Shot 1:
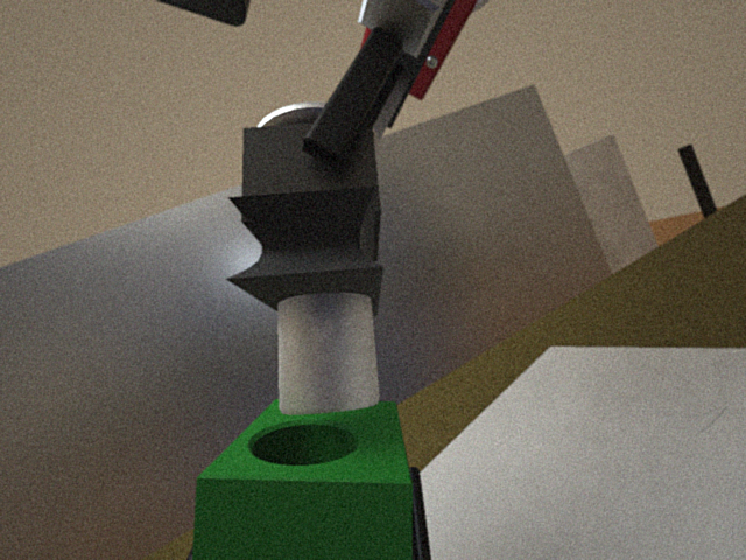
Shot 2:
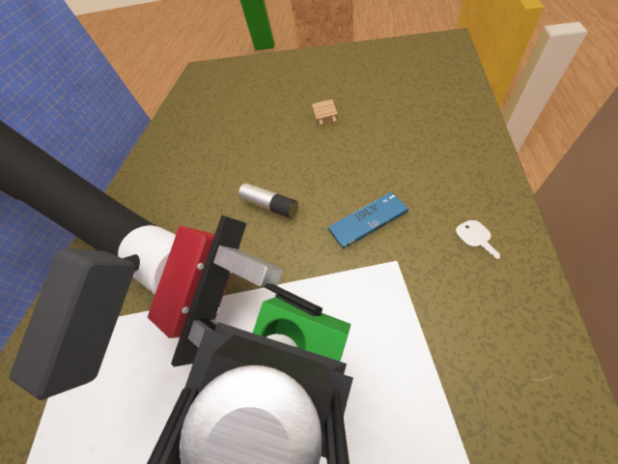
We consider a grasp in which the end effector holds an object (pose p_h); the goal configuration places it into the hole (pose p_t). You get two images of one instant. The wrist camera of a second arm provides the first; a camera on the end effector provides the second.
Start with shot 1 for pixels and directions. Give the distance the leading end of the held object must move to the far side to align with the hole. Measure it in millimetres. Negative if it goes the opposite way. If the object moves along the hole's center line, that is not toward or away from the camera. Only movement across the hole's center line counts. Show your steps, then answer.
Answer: Shot 1: tip at [330, 407], hole at [306, 438]
Shot 2: tip at [277, 358], hole at [282, 343]
Let g be the gap along the axis, d the offset away from shot 1's camera, and s the offset to the right in shot 1
s ≈ 5.4 mm
In shot 1 it looks 6.6 mm out along the axis: 0.93 g + 0.36 d - 0.01 s = 6.6
In shot 2 it looks 3.6 mm across the axis (down is positive): 0.8 d + 0.6 s = 3.6
Solving: g = 7.0 mm, d = 0.4 mm
Answer: -0.4
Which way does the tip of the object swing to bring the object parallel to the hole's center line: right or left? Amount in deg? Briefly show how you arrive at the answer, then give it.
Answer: Tip at [330, 407]
50 mm back along its center line: [321, 217]
If it were straight, that would be at [335, 203]
The difference has a component of 13.8 px left
At about 3.79 px/mm, that's 13.8 / 3.79 = 3.6 mm
Its rear end leans asin(3.6 / 50) = 4° that way, so its tip points right
Answer: Left, 4 degrees
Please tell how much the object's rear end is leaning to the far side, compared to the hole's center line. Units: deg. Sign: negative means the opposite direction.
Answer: +12
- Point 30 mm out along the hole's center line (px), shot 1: [310, 311]
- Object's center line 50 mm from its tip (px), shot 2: [263, 403]
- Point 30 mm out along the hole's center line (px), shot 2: [261, 362]
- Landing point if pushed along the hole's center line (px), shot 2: [281, 353]
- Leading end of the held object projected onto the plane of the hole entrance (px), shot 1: [329, 437]
